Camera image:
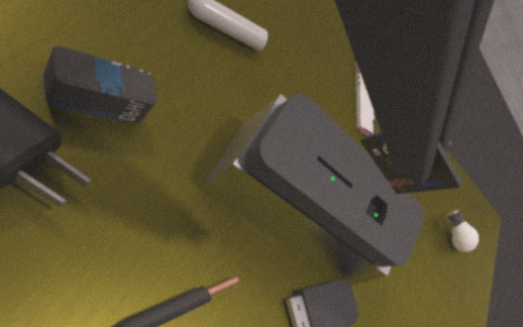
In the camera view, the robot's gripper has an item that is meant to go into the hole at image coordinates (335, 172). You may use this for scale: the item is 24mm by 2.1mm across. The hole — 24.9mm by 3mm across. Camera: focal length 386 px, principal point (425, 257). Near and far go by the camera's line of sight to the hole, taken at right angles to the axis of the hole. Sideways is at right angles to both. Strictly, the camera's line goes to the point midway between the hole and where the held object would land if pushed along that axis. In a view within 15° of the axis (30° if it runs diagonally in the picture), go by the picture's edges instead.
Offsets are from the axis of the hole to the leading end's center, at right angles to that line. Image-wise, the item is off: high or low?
Low

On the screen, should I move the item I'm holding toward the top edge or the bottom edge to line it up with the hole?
top

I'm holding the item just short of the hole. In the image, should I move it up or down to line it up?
up

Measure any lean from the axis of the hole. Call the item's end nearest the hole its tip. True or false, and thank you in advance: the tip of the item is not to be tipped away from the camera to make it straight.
True

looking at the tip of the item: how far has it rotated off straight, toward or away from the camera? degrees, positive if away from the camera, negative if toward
+6°

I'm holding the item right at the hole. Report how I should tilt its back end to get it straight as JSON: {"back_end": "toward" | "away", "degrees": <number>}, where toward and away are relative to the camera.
{"back_end": "away", "degrees": 6}

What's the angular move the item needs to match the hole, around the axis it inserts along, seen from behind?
12 degrees counterclockwise

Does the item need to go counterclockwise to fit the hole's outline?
Yes

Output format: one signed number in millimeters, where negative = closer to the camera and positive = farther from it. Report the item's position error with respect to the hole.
-33.0

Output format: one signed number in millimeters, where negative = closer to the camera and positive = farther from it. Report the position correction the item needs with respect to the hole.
33.0

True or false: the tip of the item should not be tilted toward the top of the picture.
True
